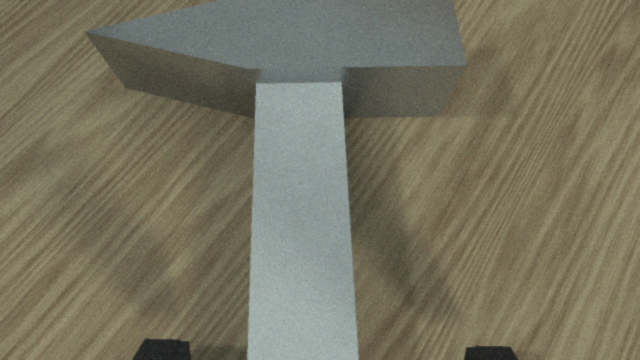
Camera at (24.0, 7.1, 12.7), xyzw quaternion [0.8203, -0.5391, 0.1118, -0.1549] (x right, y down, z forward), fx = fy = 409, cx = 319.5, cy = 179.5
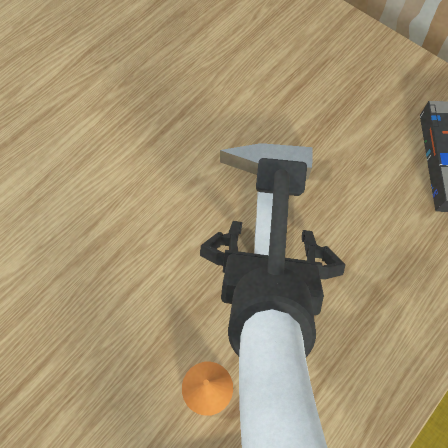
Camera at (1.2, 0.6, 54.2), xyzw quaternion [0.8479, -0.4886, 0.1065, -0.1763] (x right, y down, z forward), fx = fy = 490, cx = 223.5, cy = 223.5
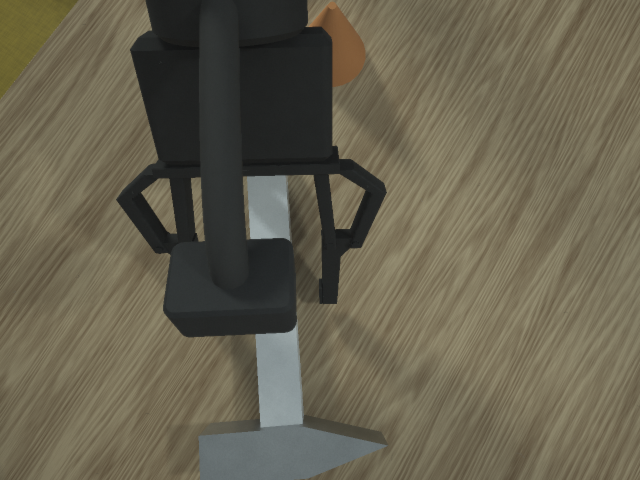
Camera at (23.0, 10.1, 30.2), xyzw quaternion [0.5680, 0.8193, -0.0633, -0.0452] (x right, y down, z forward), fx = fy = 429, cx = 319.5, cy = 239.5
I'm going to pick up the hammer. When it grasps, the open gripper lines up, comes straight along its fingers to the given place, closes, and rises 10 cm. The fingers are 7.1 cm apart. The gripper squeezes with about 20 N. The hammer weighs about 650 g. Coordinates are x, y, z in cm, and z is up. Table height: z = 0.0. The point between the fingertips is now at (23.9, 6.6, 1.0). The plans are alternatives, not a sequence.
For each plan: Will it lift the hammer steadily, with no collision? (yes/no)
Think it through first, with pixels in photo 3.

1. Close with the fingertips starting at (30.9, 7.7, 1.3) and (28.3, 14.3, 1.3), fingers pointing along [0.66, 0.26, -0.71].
Open fingertips: (241, 411) and (352, 408)
Their height above the table: 1.3 cm
Way in: clear.
The fingers overlap it by 1.7 cm from their tips.
Width at the pads: 2.6 cm
Once gripped, the pads press on it head-on.
Weight: about 650 g
Center of mass: (277, 428)
The pads can hold that.
Answer: yes

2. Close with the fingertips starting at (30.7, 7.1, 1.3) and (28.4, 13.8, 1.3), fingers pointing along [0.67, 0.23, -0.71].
Open fingertips: (233, 404) and (343, 407)
Their height above the table: 1.3 cm
Way in: clear.
The fingers overlap it by 1.7 cm from their tips.
Width at the pads: 2.6 cm
Once gripped, the pads press on it head-on.
Weight: about 650 g
Center of mass: (277, 428)
The pads can hold that.
Answer: yes
